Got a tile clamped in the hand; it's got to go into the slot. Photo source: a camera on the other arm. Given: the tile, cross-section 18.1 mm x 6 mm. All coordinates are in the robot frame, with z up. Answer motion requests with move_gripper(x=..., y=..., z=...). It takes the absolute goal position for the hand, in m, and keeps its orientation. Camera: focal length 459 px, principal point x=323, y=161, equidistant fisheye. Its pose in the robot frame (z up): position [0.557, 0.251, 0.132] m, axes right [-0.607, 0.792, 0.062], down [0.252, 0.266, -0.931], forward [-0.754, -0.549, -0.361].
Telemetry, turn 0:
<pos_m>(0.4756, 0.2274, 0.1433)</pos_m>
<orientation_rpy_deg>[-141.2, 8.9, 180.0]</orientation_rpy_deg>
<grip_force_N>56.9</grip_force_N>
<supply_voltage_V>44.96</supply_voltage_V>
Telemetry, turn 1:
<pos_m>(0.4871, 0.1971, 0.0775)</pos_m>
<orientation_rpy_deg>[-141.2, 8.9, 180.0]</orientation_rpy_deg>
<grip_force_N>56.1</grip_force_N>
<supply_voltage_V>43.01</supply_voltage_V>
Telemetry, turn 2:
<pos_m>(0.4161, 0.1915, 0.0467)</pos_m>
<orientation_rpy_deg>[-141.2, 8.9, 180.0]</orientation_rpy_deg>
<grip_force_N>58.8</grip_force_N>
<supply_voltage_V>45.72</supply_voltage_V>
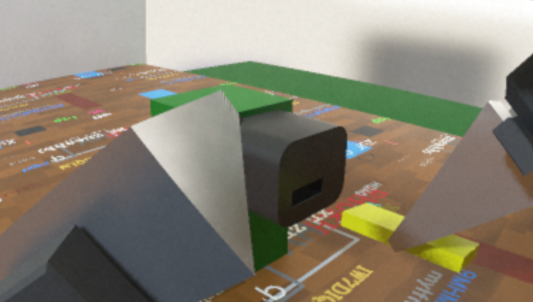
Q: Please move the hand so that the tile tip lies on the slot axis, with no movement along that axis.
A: move_gripper(x=0.4296, y=0.1915, z=0.0563)
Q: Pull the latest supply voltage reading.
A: 45.72 V
